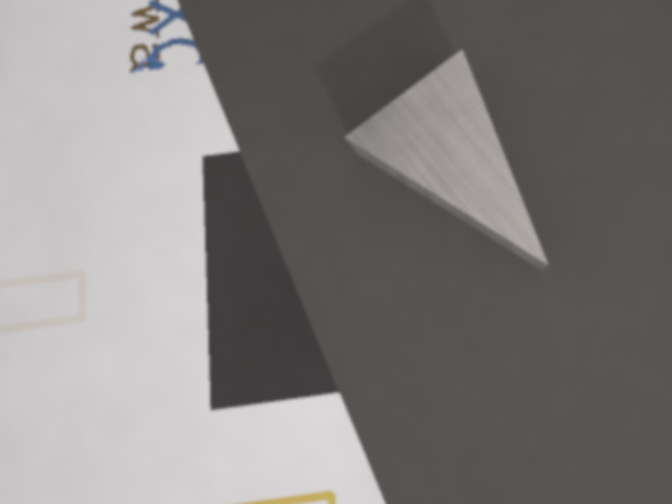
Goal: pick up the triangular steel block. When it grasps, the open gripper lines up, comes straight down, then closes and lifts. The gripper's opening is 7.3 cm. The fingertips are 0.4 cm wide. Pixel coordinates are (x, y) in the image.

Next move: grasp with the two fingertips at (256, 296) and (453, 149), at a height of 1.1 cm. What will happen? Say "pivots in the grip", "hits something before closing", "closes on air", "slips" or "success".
hits something before closing
